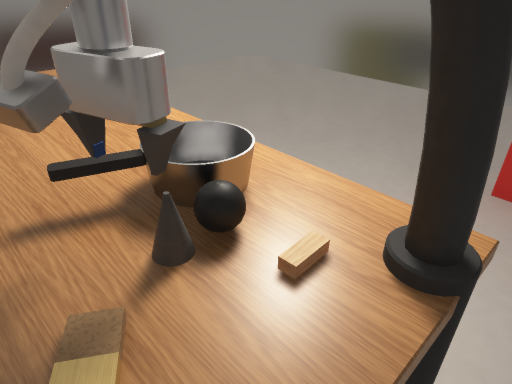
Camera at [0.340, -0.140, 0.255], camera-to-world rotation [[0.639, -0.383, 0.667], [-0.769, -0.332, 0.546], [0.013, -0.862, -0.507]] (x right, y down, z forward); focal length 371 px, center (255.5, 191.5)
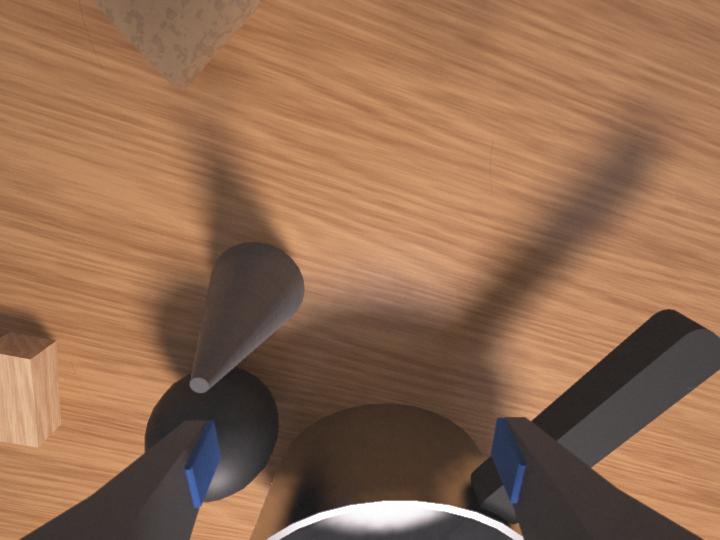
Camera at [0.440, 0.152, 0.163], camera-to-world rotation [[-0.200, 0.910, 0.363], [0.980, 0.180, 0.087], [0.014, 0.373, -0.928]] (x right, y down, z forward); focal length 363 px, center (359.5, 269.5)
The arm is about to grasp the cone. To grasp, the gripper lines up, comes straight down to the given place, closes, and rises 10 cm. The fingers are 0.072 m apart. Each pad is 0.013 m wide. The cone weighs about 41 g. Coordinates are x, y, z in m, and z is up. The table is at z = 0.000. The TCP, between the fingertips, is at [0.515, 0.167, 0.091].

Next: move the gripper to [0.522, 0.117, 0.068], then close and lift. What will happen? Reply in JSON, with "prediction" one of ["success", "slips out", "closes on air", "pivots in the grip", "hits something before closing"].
{"prediction": "success"}

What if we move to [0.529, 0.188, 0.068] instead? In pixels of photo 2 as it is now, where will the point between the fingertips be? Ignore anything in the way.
[407, 422]

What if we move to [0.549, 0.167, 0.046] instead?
[339, 410]
